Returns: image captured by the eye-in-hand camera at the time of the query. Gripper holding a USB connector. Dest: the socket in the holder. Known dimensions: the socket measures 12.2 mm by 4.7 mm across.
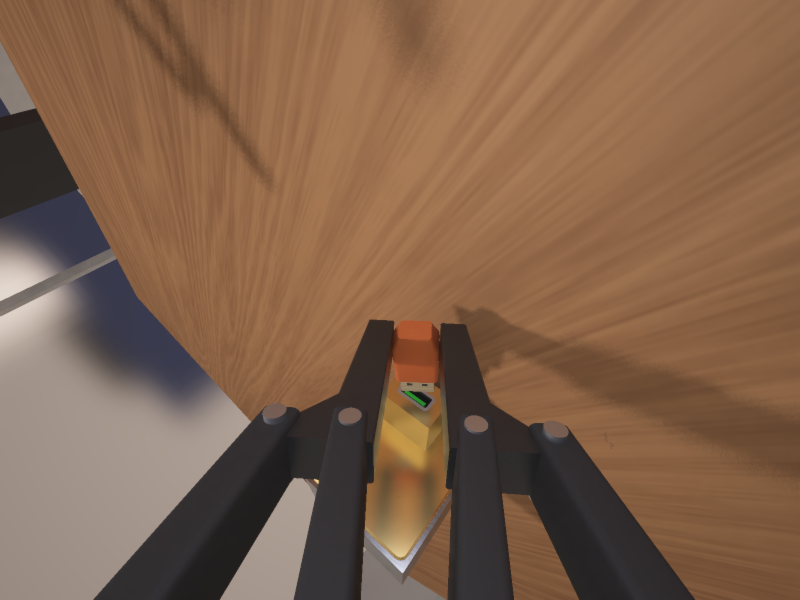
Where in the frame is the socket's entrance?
[416, 395]

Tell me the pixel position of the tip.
[417, 386]

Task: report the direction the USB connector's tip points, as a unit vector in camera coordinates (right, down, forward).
[0.06, 0.62, 0.78]

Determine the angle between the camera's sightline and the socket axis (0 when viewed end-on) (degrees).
29

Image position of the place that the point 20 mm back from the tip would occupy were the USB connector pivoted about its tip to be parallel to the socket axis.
[420, 354]

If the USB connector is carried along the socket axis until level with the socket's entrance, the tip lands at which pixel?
[416, 398]

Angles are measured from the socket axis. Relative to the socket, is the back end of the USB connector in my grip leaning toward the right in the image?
No

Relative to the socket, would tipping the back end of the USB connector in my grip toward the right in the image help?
Yes

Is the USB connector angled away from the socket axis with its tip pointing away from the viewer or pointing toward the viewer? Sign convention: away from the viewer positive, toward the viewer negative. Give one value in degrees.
+5

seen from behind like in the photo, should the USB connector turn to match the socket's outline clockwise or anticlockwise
clockwise

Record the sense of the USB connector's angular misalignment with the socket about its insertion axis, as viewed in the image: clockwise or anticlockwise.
anticlockwise
